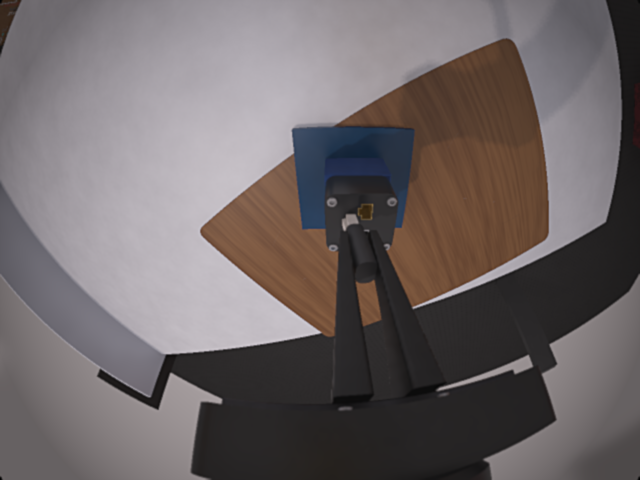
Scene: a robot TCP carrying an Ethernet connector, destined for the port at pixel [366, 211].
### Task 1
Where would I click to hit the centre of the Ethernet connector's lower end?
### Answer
(350, 221)

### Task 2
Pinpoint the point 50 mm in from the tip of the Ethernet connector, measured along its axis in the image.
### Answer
(365, 270)

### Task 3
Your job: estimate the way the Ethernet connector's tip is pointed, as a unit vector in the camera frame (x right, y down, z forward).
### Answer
[-0.08, -0.61, 0.79]

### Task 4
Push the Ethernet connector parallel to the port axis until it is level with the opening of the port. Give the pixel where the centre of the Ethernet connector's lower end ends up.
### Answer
(349, 218)

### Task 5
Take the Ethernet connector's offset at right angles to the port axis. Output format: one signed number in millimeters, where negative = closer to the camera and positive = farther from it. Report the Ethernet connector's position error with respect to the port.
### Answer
4

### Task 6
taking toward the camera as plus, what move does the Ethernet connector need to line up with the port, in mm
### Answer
+4 mm

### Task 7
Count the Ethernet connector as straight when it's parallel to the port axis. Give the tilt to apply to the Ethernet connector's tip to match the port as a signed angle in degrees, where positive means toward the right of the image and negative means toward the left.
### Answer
+7.0°
